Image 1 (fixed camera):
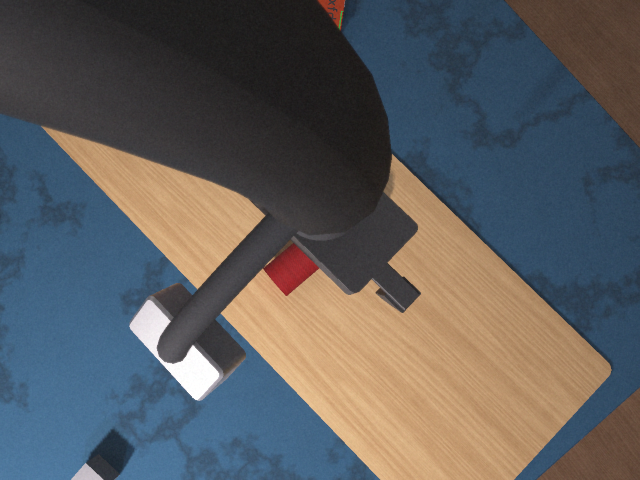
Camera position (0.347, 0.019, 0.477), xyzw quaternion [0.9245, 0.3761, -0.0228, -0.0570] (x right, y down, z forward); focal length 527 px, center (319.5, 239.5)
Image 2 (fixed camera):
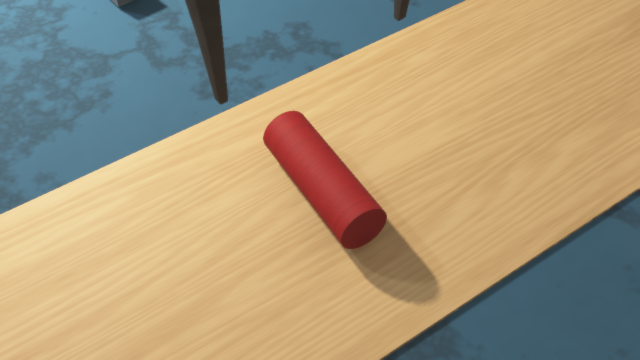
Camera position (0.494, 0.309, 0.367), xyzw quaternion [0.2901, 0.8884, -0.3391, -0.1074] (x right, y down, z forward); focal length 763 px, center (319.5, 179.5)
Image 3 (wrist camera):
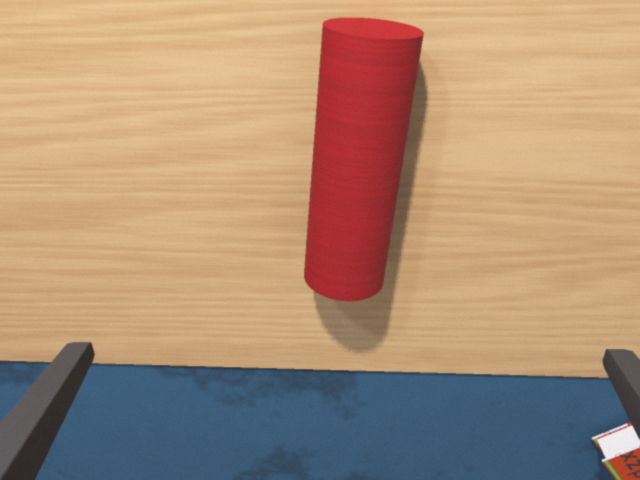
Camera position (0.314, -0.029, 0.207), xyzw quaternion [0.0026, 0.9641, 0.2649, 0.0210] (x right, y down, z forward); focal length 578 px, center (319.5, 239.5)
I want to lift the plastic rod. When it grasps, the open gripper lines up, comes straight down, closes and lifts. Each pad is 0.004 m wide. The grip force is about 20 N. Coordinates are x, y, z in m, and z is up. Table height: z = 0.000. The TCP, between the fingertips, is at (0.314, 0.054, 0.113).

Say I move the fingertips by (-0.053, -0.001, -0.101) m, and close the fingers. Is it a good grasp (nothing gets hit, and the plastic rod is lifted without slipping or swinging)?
No.

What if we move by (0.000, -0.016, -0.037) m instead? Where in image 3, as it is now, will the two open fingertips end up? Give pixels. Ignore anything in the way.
(133, 206) and (562, 208)

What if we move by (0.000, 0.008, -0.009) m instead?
(114, 349) and (580, 356)

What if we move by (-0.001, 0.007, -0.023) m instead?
(135, 310) and (565, 315)

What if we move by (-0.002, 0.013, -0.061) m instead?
(181, 251) and (526, 253)

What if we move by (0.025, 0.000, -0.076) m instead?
(103, 194) and (434, 194)

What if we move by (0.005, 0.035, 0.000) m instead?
(103, 456) and (547, 466)

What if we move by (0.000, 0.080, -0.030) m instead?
(179, 471) and (510, 479)
